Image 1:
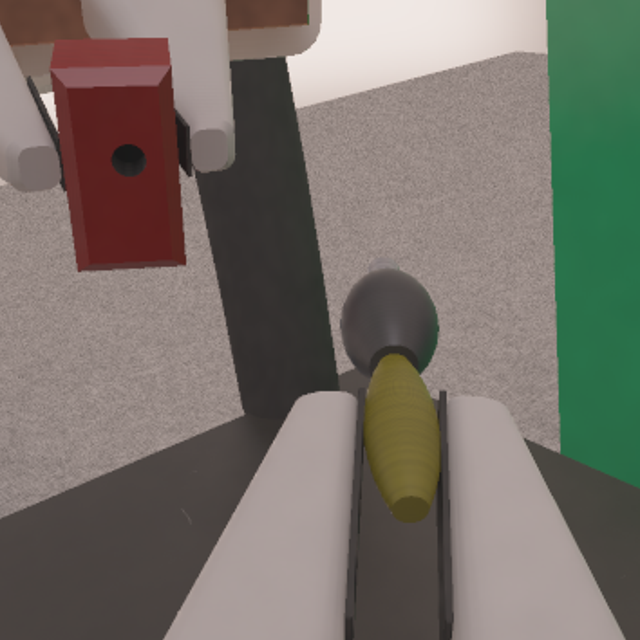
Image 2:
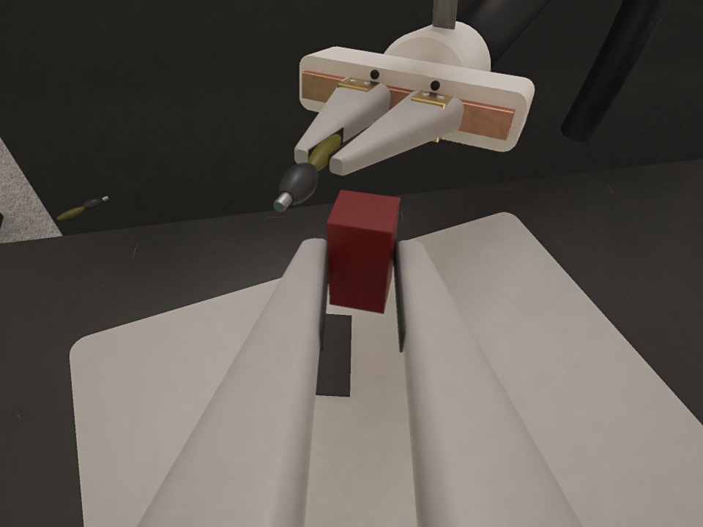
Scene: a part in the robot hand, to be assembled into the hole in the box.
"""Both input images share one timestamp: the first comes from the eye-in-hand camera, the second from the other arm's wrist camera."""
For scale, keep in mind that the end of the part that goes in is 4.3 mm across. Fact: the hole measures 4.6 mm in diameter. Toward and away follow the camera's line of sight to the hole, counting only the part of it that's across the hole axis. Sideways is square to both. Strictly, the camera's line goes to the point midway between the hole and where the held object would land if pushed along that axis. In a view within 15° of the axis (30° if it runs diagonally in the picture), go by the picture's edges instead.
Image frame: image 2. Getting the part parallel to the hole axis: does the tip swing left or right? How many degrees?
Right, 8 deg
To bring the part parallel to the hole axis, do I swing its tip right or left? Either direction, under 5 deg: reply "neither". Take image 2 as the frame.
Right
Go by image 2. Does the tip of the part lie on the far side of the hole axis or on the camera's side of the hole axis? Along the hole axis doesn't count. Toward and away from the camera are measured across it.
Far side
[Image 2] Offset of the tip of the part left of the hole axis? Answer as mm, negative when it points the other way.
26
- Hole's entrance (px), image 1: (128, 160)
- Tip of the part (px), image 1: (382, 270)
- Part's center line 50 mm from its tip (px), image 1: (409, 502)
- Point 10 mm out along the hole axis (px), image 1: (129, 188)
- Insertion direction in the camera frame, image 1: [-0.19, -0.55, 0.81]
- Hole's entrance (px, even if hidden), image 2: (365, 225)
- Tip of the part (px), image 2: (278, 206)
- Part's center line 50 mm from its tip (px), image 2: (336, 139)
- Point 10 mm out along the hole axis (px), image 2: (372, 204)
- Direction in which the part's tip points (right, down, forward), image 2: [-0.36, 0.64, -0.68]
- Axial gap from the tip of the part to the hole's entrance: 16 mm
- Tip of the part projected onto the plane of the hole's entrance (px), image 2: (261, 237)
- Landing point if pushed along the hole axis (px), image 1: (361, 222)
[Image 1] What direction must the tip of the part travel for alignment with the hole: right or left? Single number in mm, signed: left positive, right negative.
29
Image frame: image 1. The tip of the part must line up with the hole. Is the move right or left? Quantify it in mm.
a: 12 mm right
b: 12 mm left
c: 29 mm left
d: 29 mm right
c
